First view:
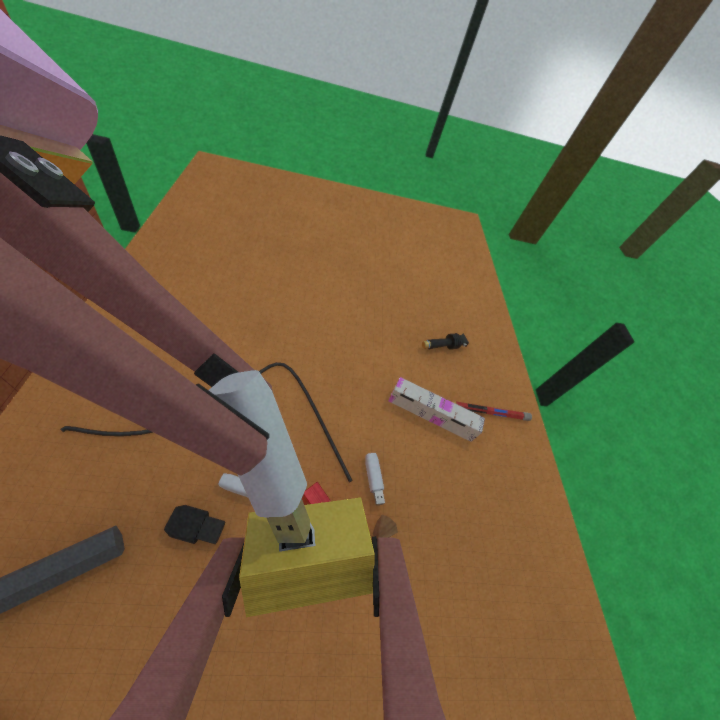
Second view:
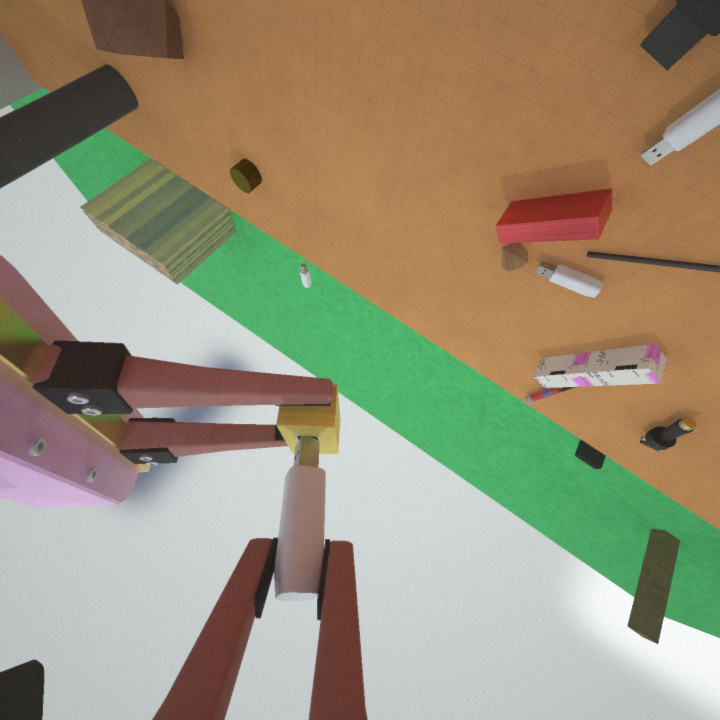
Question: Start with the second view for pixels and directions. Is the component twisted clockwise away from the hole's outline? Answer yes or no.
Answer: Yes

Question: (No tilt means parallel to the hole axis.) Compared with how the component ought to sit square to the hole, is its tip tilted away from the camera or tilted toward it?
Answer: Away from the camera

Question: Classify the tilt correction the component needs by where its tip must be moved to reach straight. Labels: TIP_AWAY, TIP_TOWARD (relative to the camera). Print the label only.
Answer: TIP_TOWARD

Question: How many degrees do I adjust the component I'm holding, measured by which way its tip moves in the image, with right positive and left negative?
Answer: 2°

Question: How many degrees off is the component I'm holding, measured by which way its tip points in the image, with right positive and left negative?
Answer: -2°
